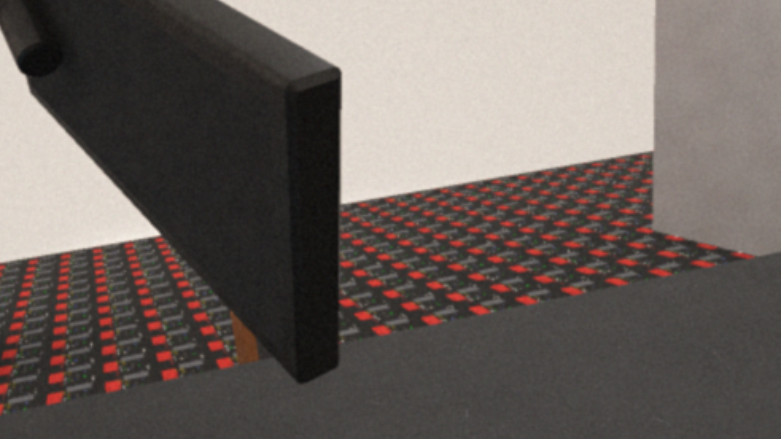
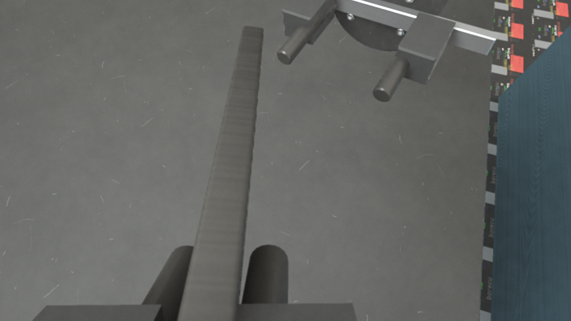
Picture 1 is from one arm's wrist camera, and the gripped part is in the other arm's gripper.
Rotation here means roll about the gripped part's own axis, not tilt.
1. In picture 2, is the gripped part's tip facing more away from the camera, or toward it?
away
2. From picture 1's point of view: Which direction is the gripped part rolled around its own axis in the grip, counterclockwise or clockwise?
counterclockwise
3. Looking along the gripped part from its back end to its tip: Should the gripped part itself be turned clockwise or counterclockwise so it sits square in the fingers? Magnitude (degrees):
8.8° counterclockwise
